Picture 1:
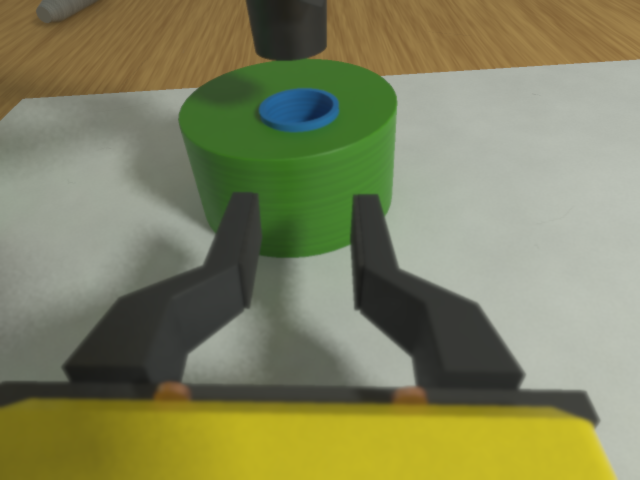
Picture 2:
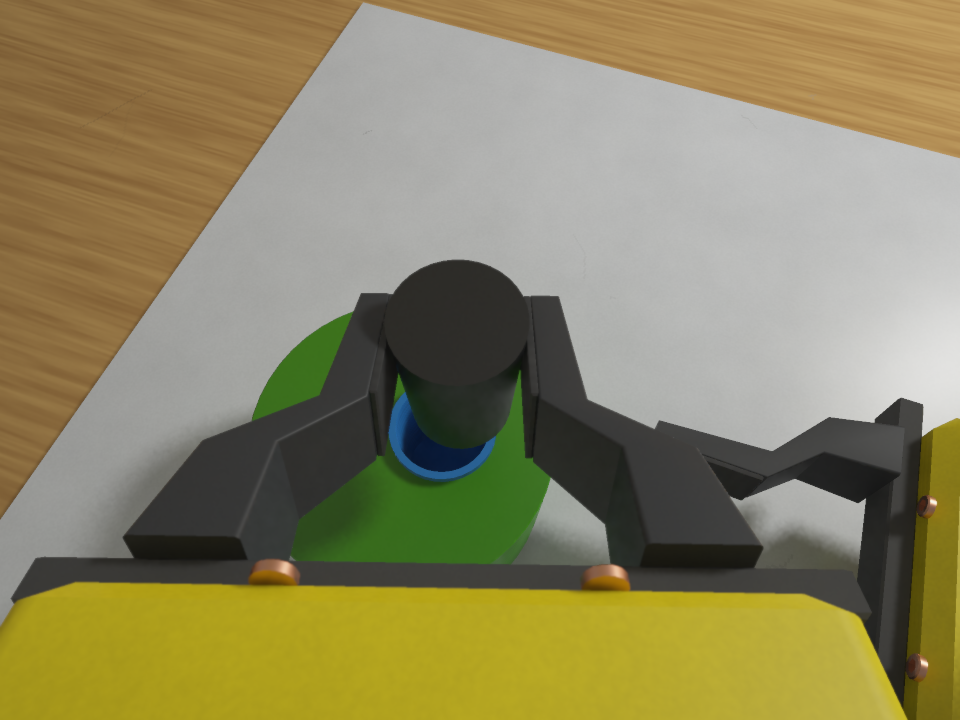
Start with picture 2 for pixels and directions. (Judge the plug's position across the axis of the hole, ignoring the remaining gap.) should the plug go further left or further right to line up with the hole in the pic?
further left
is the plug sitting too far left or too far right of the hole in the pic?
too far right
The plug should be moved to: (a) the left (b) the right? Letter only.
a
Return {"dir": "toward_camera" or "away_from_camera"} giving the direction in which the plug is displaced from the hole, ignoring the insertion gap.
{"dir": "toward_camera"}
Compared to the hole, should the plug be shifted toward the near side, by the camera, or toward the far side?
Toward the far side, 2.6 mm.
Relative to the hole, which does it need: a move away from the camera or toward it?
away
